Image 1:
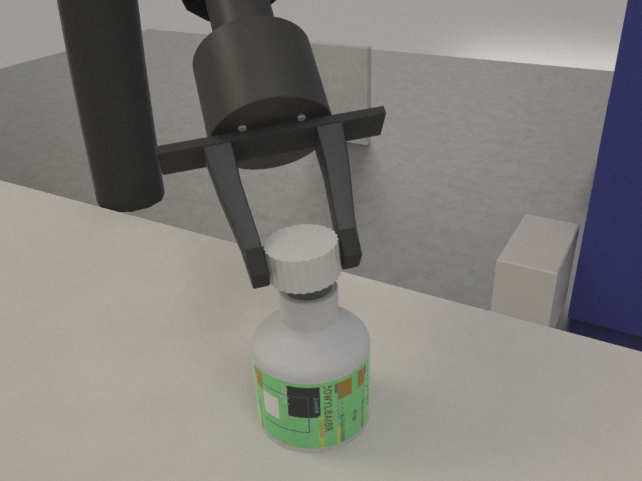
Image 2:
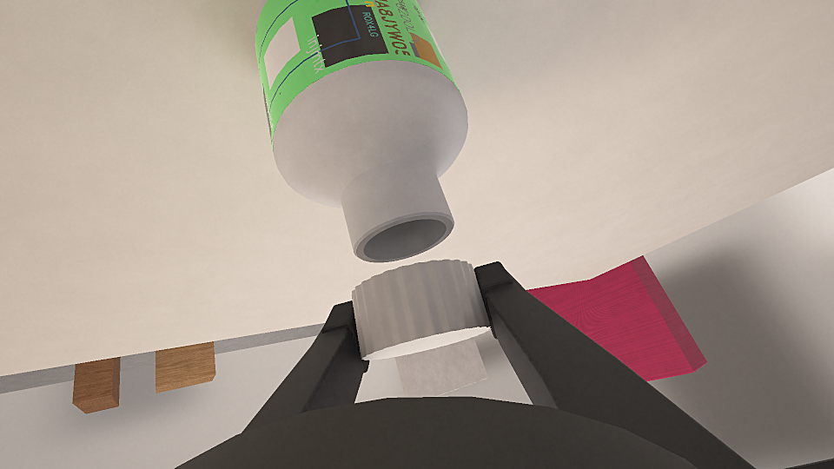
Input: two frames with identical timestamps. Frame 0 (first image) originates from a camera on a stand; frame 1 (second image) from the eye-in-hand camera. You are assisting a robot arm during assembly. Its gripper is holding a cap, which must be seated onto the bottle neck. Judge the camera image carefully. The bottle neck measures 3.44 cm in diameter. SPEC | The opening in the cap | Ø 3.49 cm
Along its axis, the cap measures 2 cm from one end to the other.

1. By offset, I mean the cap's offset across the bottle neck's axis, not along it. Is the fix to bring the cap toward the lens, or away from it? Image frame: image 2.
Toward the lens, 6 mm.
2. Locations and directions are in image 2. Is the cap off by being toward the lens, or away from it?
Away from the lens, 6 mm.
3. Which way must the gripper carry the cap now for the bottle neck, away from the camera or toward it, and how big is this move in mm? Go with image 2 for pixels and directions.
Toward the camera, 6 mm.
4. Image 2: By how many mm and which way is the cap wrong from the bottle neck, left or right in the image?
2 mm left
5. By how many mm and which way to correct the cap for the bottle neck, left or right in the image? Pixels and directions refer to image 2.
2 mm right
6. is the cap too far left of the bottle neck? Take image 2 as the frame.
yes
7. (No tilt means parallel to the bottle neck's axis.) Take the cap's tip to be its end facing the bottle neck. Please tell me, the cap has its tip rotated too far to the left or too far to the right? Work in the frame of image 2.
Too far to the right.
